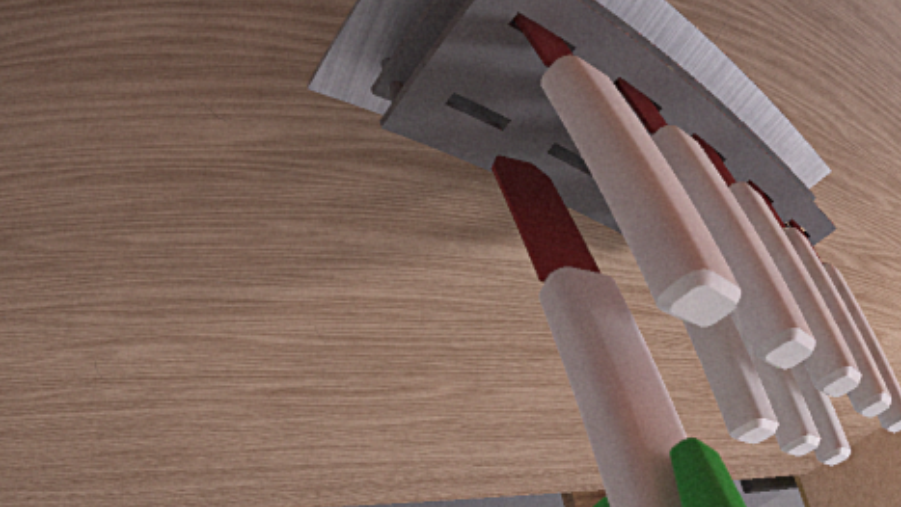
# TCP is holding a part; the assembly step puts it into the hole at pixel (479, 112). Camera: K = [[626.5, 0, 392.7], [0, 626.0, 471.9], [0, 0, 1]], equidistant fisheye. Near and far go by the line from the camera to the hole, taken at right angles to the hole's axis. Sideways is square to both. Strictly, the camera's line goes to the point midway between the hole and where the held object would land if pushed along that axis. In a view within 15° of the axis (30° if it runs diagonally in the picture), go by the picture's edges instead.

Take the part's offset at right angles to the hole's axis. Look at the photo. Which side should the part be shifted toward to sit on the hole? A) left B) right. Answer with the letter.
A

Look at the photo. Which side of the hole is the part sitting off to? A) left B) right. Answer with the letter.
B

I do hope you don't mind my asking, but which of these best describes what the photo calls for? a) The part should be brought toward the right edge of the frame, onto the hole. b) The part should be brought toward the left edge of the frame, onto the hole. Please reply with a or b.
b

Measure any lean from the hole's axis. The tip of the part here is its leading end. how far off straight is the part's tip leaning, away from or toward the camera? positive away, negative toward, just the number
+10°

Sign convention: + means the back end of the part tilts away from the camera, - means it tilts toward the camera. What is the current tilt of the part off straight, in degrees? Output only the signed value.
-10

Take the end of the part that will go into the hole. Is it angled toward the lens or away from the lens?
Away from the lens

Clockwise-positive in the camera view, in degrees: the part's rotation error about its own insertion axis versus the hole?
-15°

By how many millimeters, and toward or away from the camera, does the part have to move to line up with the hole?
15.6 mm toward the camera.
